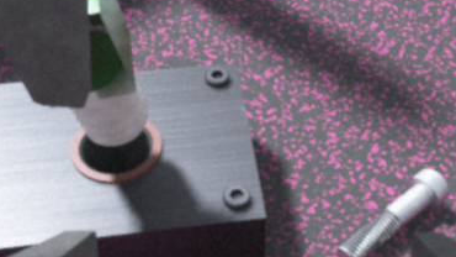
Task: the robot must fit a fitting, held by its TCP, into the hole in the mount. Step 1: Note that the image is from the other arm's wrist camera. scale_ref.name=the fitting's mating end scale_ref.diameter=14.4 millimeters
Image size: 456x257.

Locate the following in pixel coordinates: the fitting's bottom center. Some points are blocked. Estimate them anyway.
(115, 117)

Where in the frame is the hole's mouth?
(116, 146)

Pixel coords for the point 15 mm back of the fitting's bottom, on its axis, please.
(95, 79)

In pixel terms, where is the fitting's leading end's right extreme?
(147, 109)

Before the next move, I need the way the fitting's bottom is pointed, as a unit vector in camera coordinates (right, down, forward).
[0.10, 0.46, 0.89]

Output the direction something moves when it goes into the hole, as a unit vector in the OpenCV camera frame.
[-0.02, 0.66, 0.76]

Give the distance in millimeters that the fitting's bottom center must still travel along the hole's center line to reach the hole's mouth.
10.7 mm

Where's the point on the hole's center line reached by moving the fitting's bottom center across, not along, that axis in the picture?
(109, 112)

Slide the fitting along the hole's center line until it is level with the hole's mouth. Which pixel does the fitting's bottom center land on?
(122, 150)

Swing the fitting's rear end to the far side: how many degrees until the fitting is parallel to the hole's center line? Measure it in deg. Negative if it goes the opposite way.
12

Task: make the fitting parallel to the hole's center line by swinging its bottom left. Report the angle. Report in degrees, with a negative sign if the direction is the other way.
10

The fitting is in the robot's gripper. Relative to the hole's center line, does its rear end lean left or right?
left

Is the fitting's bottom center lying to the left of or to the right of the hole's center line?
right

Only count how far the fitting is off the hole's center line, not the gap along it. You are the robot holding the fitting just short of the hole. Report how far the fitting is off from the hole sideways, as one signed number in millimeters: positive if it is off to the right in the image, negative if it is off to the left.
+1.1 mm

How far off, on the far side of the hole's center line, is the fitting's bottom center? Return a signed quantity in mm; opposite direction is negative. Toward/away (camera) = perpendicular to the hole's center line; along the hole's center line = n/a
-1.6

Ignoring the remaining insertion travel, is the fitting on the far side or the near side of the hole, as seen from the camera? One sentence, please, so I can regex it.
It is on the near side.
